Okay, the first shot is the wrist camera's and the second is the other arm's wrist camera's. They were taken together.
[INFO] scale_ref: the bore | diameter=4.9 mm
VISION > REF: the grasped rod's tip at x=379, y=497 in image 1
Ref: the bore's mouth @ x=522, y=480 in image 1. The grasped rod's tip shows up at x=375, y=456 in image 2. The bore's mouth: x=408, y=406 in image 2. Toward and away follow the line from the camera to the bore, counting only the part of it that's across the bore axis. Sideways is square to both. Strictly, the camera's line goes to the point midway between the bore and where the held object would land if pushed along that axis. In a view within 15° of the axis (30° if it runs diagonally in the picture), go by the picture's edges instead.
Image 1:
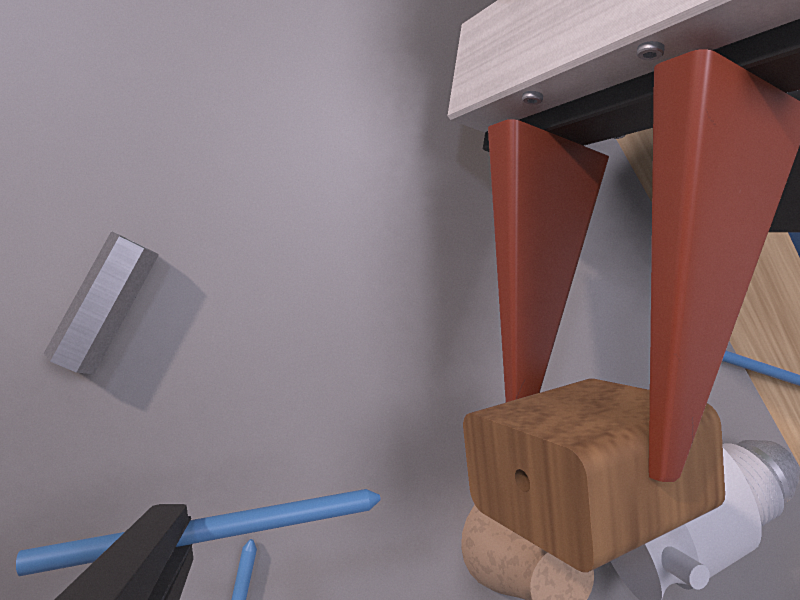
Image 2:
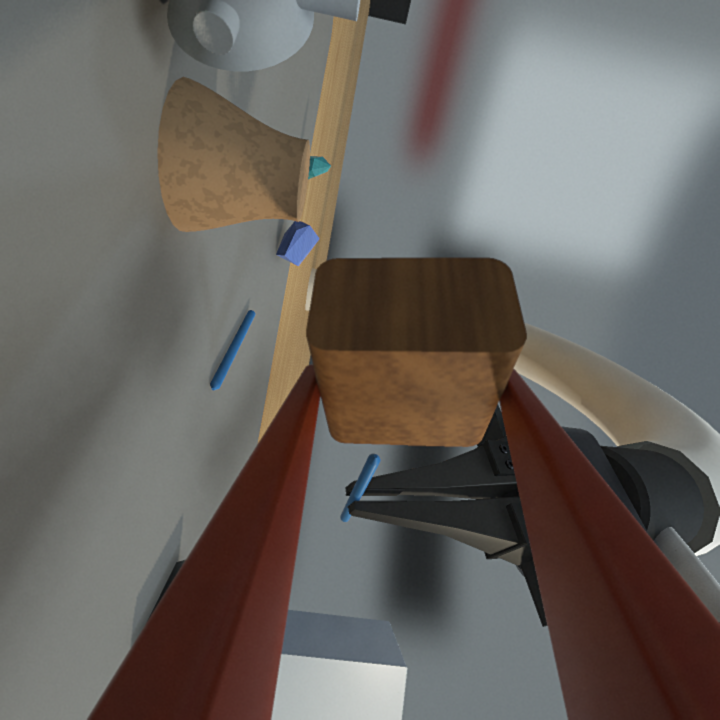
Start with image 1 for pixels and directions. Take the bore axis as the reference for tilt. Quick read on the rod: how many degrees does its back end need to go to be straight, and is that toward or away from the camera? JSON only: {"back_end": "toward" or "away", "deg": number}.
{"back_end": "toward", "deg": 10}

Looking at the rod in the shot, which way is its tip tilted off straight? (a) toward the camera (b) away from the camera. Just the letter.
a

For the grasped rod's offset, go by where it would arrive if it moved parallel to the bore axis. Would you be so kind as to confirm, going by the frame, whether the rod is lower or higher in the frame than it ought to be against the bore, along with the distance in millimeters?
Higher, 6.2 mm

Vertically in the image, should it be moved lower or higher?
Lower

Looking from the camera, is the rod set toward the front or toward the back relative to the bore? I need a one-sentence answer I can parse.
It is set toward the back.

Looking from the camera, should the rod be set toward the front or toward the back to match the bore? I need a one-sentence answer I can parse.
It should be set toward the front.
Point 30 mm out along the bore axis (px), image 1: x=397, y=527
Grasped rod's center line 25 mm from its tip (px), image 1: x=251, y=520
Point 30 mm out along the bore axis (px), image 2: x=404, y=452
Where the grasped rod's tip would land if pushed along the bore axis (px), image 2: x=373, y=413
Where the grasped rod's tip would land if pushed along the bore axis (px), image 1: x=494, y=458
